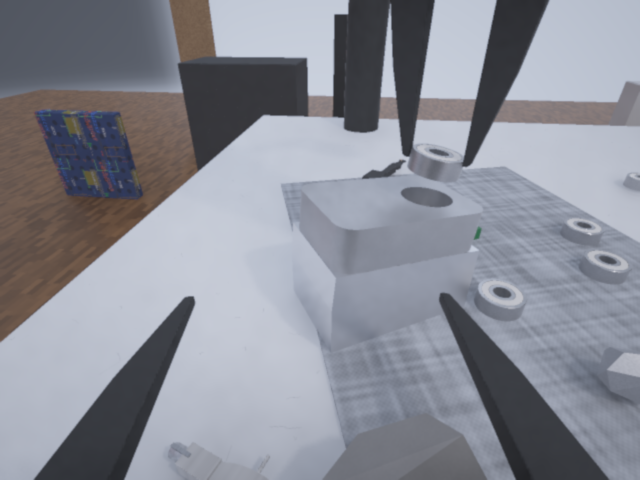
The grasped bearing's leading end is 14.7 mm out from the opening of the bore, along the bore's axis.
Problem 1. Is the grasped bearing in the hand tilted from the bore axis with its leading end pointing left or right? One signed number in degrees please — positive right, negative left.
-5
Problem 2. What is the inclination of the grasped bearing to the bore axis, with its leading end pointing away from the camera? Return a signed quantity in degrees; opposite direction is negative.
+1
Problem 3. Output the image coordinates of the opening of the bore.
(426, 196)
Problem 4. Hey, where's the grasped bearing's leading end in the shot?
(432, 171)
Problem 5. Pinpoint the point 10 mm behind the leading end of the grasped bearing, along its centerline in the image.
(439, 152)
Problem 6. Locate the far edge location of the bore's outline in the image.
(428, 188)
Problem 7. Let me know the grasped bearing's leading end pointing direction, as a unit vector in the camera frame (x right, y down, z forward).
[-0.16, 0.83, 0.53]
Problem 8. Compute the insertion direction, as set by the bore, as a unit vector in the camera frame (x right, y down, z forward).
[-0.08, 0.87, 0.49]
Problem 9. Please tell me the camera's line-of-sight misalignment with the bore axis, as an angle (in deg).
70°
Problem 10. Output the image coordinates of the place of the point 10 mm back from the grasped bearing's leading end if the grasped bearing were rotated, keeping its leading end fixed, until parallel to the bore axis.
(437, 152)
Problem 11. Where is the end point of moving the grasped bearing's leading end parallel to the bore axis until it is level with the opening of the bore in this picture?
(426, 197)
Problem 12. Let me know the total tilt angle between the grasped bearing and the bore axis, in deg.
5°
